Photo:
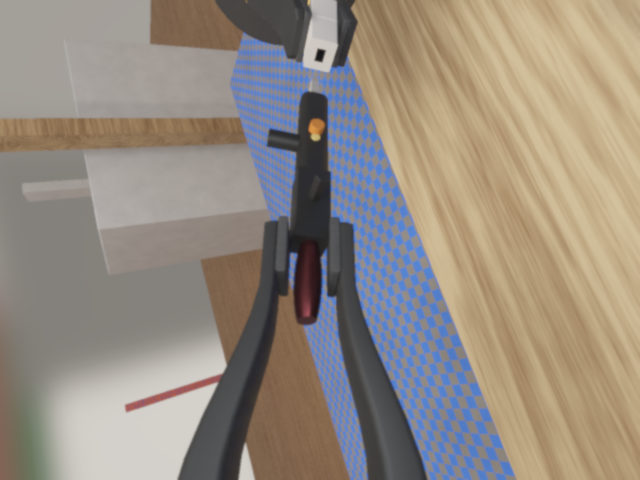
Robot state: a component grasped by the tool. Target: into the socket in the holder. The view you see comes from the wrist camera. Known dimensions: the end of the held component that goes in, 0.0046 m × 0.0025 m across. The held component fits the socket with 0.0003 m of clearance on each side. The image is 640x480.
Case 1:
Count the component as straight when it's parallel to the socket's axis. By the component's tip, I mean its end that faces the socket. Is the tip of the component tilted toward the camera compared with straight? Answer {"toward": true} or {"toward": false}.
{"toward": false}
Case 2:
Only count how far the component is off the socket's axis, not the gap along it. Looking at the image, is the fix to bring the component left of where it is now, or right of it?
The fix is to bring it right.
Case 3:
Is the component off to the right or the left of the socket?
It's off to the left.
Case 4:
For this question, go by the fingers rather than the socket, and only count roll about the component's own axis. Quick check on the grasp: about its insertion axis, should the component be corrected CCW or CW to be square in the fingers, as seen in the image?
CCW
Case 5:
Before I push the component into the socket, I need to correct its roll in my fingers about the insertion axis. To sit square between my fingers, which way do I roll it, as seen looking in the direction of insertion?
Counterclockwise
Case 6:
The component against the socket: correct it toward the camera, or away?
toward the camera
